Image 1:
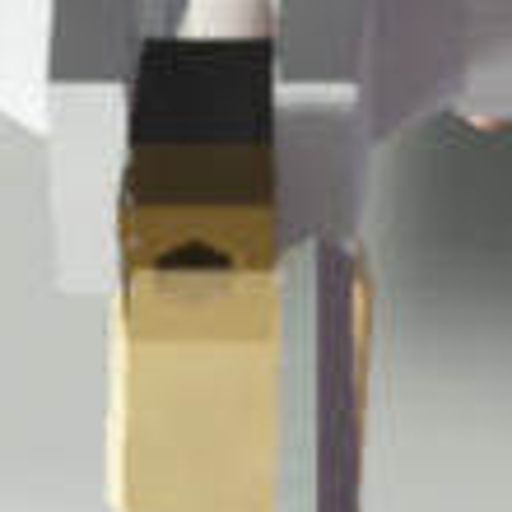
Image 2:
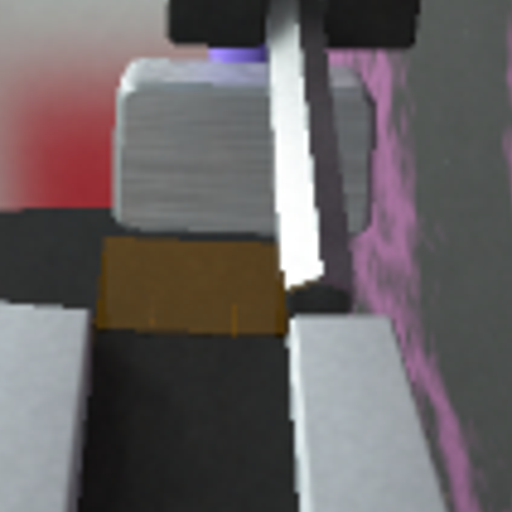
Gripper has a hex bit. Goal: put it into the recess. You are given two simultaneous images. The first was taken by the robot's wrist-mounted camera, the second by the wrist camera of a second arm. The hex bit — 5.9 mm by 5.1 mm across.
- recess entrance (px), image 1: [196, 276]
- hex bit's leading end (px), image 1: [316, 266]
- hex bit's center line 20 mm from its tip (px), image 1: [317, 468]
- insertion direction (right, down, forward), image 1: [0.01, -0.43, 0.90]
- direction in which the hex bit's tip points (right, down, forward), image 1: [0.01, -0.43, 0.90]
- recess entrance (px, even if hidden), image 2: [191, 301]
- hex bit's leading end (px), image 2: [318, 304]
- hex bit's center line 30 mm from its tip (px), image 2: [297, 60]
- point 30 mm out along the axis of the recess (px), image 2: [198, 48]
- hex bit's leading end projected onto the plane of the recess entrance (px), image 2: [320, 329]
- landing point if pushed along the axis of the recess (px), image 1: [316, 245]

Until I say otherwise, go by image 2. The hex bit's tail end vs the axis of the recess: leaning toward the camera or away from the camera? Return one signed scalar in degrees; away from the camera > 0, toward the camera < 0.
0.0

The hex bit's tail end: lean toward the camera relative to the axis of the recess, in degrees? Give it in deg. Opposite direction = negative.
0.0

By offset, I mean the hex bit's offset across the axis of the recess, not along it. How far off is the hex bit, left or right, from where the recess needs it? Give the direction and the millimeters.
9 mm right

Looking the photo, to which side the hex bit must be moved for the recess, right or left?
Left

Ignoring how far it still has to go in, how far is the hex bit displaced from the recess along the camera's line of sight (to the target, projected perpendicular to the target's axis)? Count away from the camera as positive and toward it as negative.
+4 mm

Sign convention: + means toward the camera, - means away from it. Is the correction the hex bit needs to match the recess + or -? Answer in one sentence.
The correction is +.
